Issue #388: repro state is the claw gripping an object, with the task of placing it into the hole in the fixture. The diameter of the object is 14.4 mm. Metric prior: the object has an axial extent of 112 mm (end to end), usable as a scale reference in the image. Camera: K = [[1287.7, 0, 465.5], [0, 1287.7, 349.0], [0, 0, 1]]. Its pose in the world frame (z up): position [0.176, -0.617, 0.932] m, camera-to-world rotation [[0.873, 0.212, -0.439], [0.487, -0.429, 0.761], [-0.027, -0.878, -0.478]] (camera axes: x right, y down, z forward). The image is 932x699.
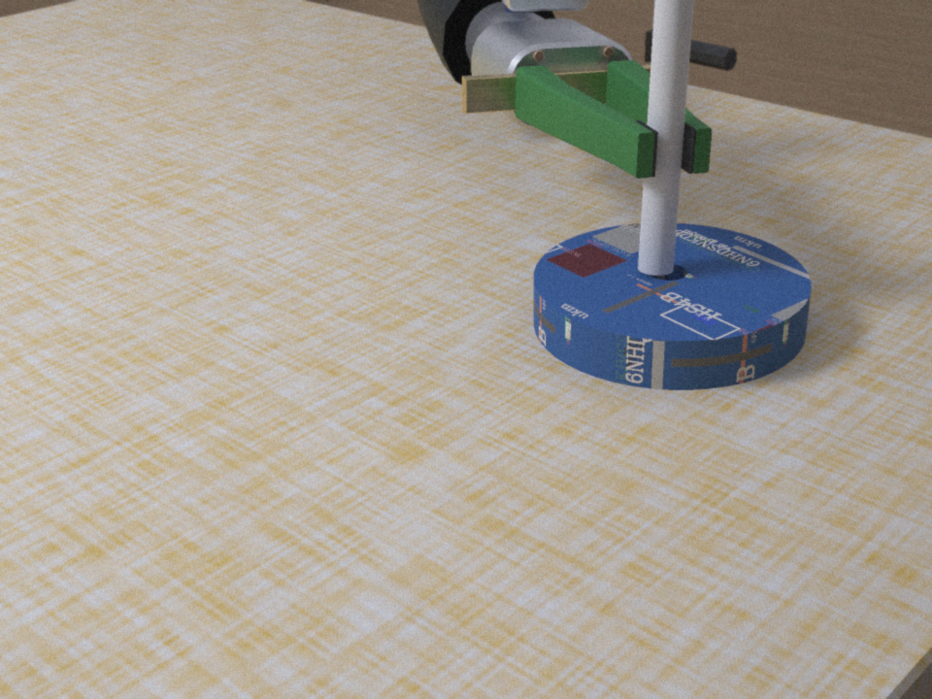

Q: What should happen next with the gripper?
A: Swing the object's top 4.0° to the near side, pivoting on its tip. Shift the object 5.0 mm right and 2.3 mm to the far side. Then guide it straight in.
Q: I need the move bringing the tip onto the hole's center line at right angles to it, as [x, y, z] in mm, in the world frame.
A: [3.9, 3.9, 0.0]
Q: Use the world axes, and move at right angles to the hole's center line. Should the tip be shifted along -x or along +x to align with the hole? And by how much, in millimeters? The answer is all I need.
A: +x, 3.9 mm
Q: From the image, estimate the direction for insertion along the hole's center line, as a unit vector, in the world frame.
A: [0.00, 0.00, -1.00]
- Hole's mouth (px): (667,271)
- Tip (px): (655,268)
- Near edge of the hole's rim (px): (667,280)
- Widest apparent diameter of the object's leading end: 35 px
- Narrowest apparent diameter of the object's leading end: 12 px
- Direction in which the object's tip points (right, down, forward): [0.00, 0.91, 0.42]
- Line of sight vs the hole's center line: 65.0°
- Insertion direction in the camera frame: [0.03, 0.88, 0.48]
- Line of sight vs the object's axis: 69.1°
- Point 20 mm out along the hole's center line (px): (670,227)
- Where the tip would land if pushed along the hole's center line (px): (655,273)
